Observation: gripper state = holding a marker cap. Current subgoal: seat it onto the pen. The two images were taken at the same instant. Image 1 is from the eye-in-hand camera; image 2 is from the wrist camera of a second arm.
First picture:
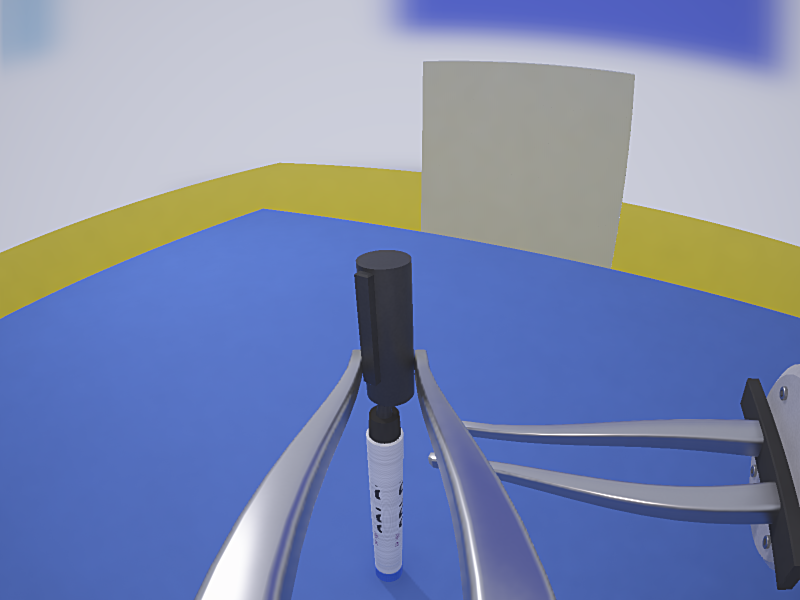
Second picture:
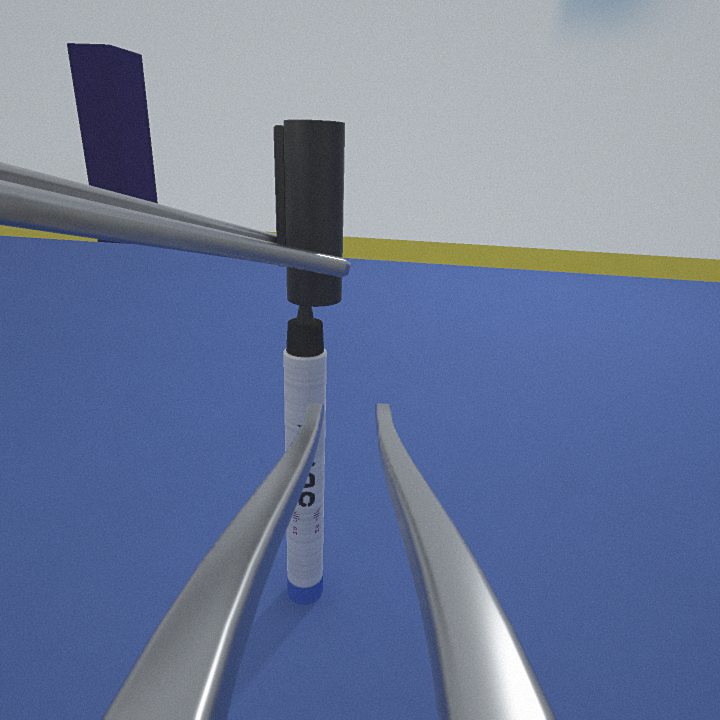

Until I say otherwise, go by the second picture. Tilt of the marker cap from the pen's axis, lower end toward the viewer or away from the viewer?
Toward

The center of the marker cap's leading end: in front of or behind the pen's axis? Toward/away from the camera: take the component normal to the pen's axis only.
In front

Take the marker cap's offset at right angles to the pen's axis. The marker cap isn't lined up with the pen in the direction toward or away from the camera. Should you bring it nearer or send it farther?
Farther

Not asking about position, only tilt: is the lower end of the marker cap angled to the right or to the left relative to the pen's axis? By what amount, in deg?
0 deg

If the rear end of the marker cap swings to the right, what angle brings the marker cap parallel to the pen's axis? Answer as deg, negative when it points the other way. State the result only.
0

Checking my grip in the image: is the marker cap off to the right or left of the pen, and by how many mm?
Right, 2.6 mm

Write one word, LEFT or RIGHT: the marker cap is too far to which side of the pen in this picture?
RIGHT

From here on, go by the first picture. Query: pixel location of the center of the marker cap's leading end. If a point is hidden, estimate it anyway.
(390, 392)

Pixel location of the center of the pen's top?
(383, 399)

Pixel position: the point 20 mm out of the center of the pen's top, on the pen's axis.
(382, 346)

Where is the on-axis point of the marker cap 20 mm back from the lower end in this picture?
(387, 338)

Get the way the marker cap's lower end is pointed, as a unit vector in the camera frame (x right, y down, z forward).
[0.04, 0.89, 0.46]

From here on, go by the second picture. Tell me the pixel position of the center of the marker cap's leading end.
(314, 299)

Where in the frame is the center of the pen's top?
(305, 303)

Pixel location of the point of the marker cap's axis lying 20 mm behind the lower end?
(314, 226)

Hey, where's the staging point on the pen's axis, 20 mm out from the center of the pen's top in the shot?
(305, 231)

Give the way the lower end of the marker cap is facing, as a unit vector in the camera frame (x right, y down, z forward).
[-0.03, 0.93, 0.36]

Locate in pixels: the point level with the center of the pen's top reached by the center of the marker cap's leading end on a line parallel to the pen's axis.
(314, 305)

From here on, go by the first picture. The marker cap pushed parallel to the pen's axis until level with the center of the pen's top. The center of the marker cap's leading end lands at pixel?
(390, 396)

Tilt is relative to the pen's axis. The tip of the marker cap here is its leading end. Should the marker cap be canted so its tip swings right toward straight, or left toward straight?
Left
